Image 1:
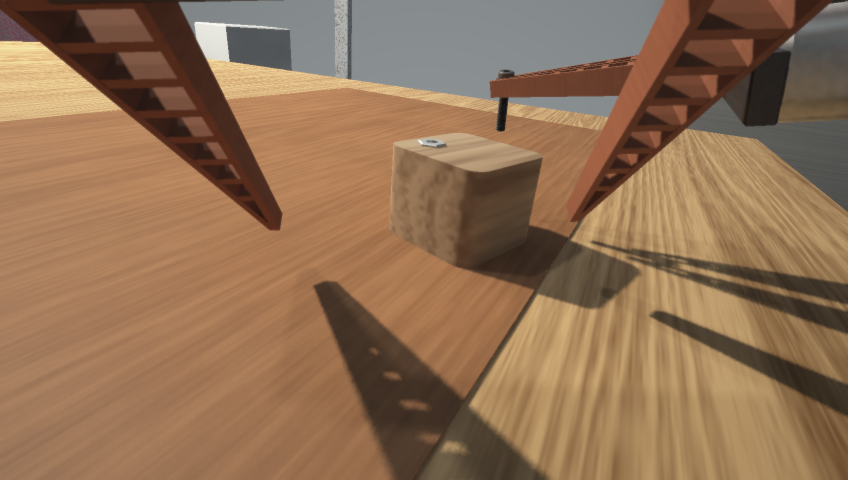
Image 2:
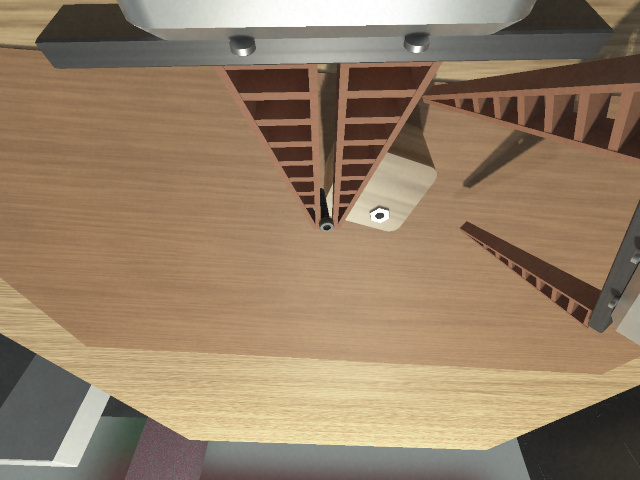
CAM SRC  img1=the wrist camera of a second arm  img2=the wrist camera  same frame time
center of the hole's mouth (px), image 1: (432, 141)
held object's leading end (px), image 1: (500, 130)
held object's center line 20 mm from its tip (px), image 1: (505, 80)
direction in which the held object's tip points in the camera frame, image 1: [0.00, 0.83, 0.56]
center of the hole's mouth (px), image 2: (379, 215)
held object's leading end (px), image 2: (320, 191)
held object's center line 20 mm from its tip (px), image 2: (325, 221)
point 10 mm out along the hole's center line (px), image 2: (381, 230)
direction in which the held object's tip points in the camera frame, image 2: [-0.13, -0.74, 0.66]
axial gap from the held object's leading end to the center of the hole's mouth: 3 mm
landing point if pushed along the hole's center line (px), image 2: (320, 187)
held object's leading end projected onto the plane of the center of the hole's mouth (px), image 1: (499, 136)
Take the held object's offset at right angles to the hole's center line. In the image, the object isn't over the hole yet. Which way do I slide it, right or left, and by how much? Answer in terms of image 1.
Left, 26 mm
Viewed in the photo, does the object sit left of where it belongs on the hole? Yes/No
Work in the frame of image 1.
No
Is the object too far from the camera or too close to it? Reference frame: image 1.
Too far from the camera, by 23 mm.
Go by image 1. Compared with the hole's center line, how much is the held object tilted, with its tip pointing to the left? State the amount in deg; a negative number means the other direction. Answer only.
-3
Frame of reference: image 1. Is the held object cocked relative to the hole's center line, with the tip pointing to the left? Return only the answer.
no
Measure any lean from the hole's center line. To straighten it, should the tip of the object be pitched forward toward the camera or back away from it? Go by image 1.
The tip should be pitched forward toward the camera.
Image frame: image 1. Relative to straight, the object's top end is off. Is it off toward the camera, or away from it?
toward
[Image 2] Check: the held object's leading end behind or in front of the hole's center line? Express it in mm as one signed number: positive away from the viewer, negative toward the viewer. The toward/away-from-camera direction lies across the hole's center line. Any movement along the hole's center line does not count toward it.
-20
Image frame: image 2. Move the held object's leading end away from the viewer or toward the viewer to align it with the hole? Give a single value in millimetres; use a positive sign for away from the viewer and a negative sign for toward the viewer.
20
